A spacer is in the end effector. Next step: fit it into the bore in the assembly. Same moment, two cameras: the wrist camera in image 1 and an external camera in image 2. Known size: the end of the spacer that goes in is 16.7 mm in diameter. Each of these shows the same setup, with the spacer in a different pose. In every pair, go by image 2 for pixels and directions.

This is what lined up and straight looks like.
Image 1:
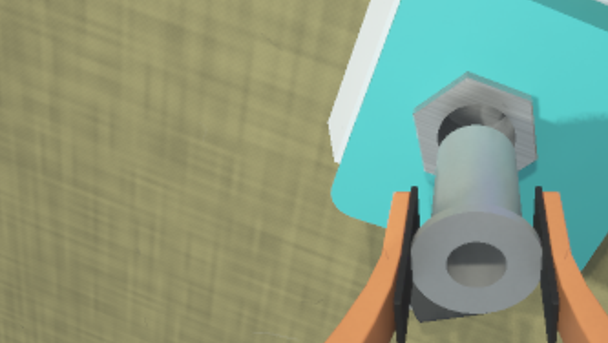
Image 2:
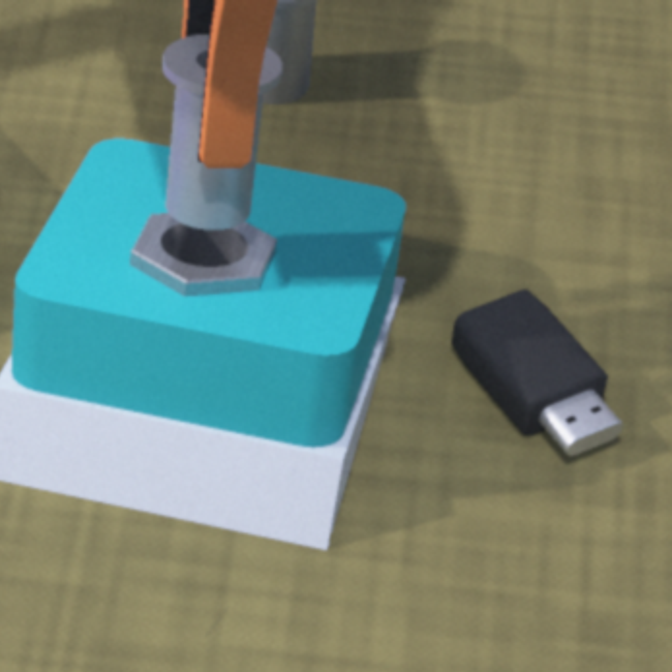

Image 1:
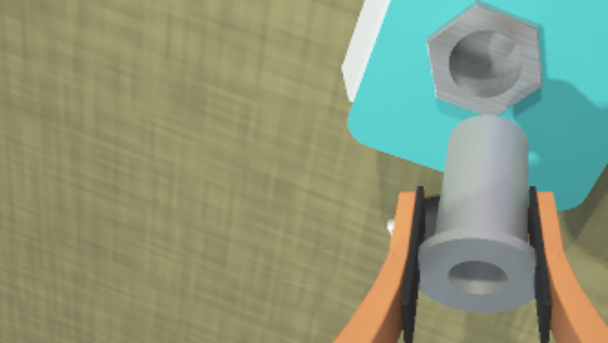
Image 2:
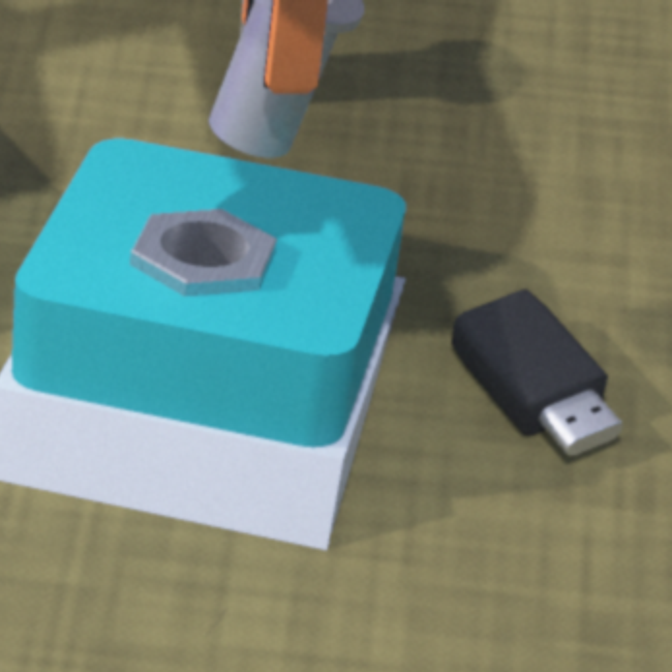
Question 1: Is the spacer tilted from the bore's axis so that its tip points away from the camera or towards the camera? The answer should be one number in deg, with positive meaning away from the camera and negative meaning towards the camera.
1.2

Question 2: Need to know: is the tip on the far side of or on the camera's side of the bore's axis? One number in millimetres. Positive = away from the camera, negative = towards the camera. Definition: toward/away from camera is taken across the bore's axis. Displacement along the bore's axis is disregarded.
1.9

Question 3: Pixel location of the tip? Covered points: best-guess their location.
x=250, y=132

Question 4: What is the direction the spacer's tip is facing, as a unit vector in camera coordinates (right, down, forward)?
[-0.31, 0.74, 0.60]

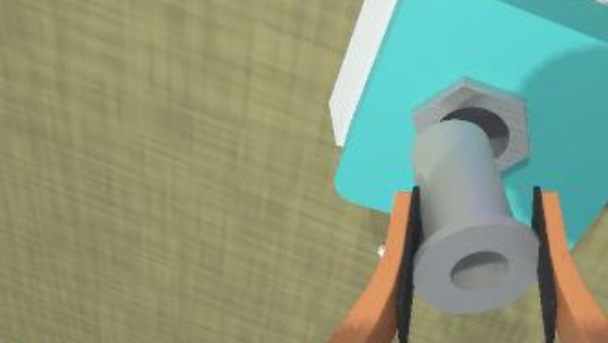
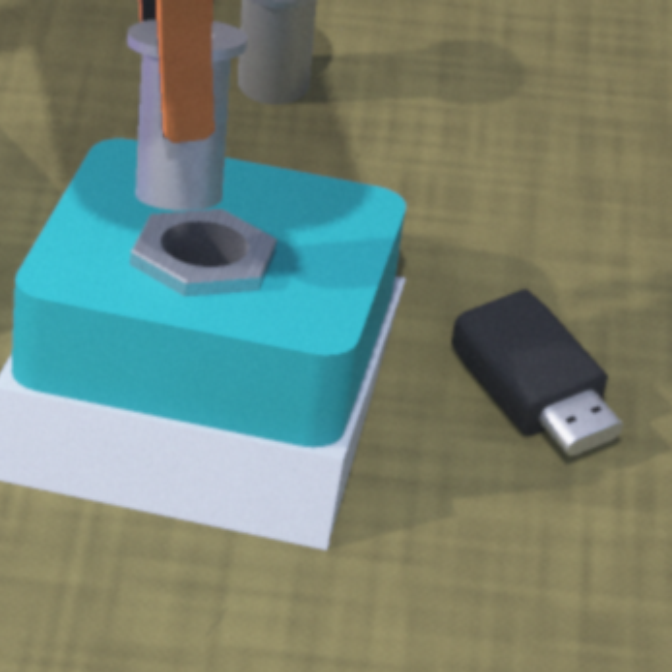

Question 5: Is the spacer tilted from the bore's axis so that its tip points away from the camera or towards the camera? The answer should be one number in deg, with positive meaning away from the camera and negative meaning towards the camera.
-10.8

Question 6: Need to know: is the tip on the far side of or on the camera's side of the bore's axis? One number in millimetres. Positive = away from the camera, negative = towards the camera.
-5.8

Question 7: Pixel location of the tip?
x=179, y=195

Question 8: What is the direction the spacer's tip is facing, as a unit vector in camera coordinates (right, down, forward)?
[-0.05, 0.90, 0.44]

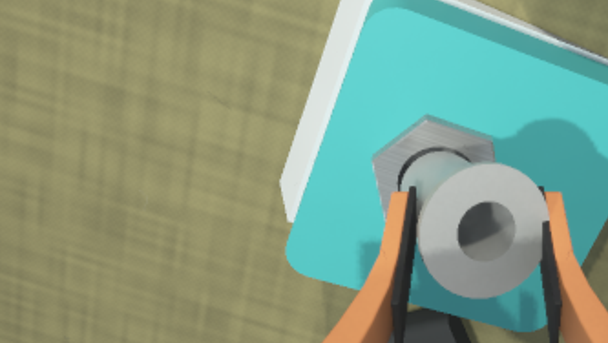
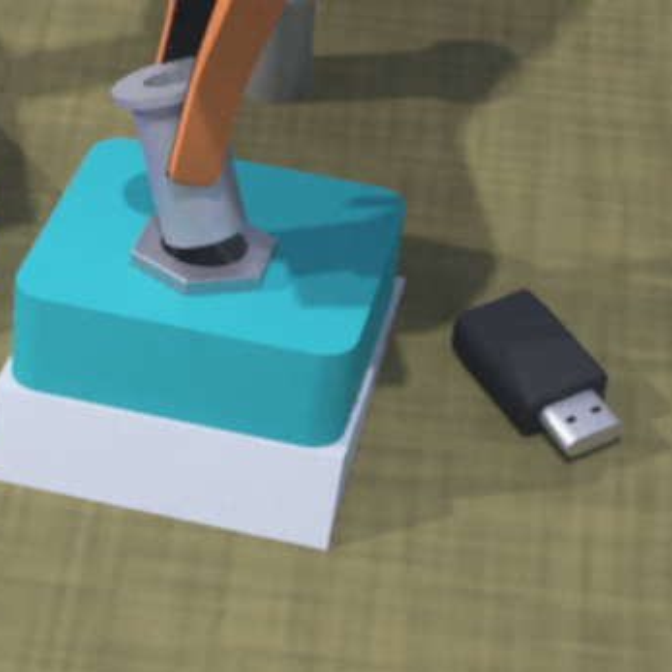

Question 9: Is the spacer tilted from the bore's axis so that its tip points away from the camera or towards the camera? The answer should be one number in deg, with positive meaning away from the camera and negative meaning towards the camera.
-9.5

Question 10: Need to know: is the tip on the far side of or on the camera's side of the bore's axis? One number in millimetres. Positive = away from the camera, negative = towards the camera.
0.1

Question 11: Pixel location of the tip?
x=205, y=230

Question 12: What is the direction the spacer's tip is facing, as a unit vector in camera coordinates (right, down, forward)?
[0.23, 0.87, 0.43]

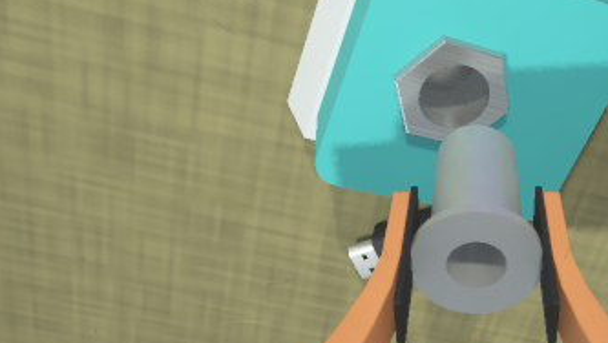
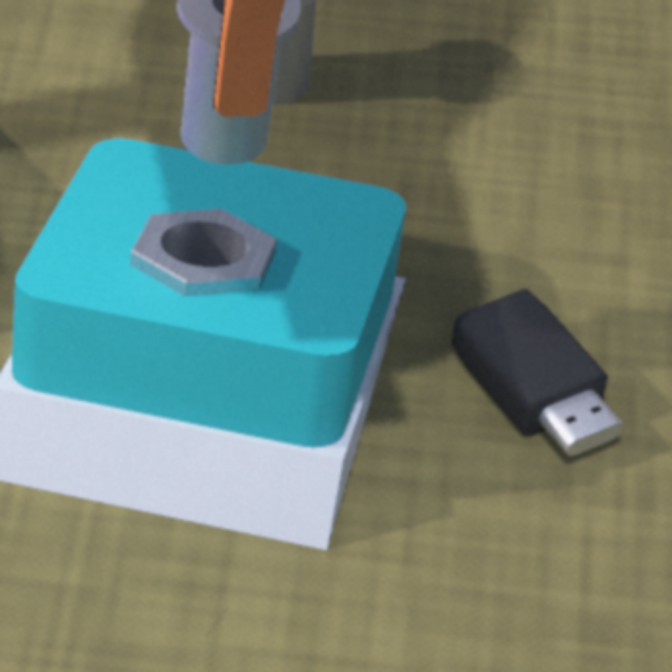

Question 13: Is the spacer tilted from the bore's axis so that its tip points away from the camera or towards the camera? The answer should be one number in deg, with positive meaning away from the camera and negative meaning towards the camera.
11.9

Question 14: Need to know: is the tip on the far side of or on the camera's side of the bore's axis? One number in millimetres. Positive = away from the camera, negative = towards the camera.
0.9

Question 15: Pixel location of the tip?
x=224, y=136

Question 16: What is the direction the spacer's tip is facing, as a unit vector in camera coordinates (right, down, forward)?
[-0.07, 0.66, 0.75]
